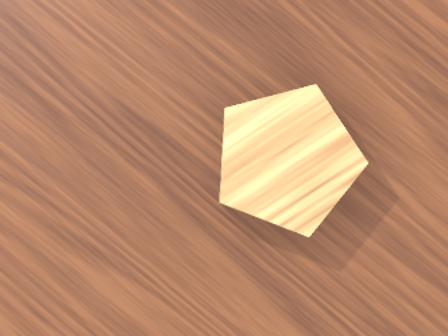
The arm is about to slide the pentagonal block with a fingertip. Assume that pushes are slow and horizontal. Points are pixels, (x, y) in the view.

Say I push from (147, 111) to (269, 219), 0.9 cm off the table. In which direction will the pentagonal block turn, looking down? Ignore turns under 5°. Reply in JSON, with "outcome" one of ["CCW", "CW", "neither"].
{"outcome": "CCW"}
